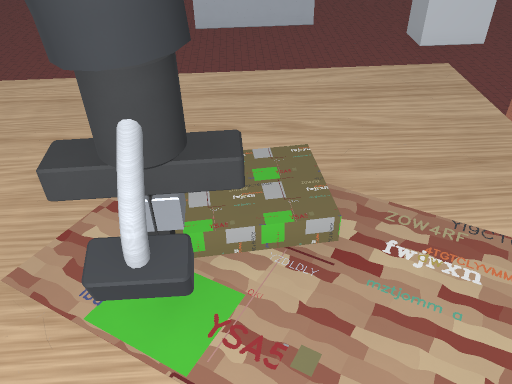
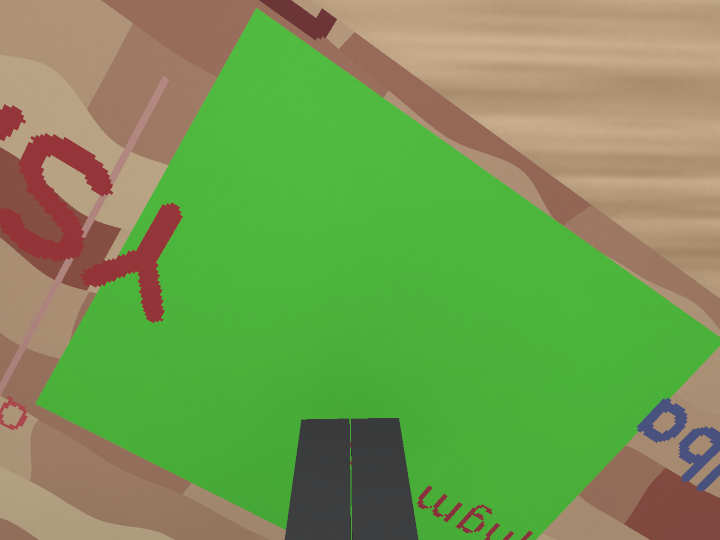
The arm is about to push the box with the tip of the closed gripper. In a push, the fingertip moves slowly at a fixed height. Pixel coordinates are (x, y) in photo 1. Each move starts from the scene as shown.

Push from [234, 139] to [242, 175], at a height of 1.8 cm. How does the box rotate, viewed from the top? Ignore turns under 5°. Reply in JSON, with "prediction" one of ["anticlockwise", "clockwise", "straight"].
{"prediction": "straight"}

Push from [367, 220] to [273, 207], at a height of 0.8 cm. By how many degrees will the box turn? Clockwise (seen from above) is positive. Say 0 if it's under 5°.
0

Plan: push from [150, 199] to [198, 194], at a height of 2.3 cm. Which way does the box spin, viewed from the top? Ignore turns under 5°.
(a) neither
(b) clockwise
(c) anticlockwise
a

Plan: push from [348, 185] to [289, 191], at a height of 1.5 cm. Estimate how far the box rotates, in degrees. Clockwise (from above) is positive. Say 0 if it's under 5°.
0

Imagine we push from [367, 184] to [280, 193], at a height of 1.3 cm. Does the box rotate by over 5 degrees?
No
